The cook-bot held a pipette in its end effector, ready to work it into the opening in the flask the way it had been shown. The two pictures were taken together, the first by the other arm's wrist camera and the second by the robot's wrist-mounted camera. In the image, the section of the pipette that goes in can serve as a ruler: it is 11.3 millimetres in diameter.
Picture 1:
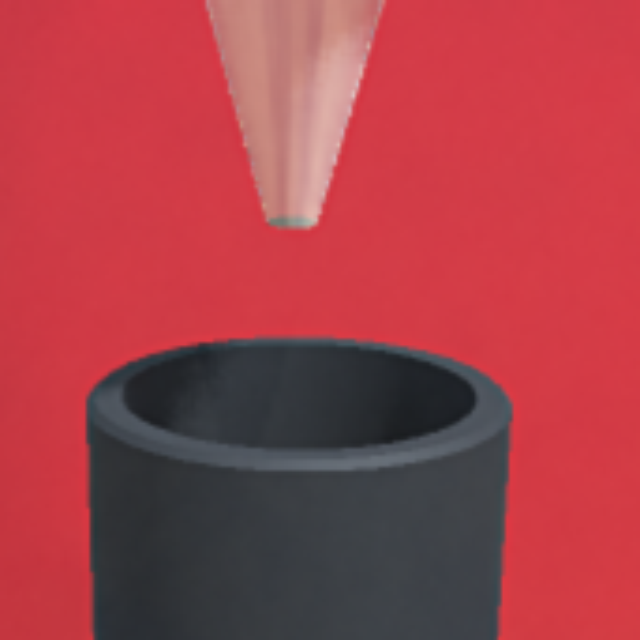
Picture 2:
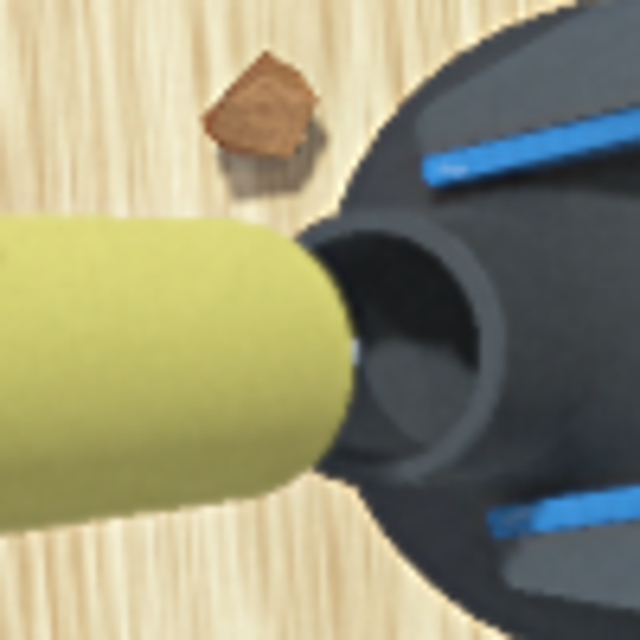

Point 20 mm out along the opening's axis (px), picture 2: (230, 356)
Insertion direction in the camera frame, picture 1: [0.00, 0.88, 0.48]
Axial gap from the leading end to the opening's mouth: 8.5 mm
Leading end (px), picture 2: (344, 352)
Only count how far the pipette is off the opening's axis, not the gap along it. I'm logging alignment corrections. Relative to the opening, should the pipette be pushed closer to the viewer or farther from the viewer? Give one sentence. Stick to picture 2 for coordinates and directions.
It should be pushed farther from the viewer.
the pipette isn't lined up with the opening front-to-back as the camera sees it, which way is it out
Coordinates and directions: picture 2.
forward, toward the camera
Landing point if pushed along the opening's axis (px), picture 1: (289, 408)
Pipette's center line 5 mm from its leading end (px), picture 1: (293, 106)
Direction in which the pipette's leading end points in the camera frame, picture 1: [0.00, 0.88, 0.48]
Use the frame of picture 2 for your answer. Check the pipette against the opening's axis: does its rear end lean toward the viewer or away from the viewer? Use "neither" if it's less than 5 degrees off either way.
neither
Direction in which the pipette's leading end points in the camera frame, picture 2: [0.64, 0.00, 0.77]
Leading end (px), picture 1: (291, 222)
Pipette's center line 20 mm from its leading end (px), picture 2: (196, 361)
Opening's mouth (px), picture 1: (298, 393)
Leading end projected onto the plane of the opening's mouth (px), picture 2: (399, 348)
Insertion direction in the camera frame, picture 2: [0.64, 0.00, 0.77]
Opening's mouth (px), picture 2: (369, 348)
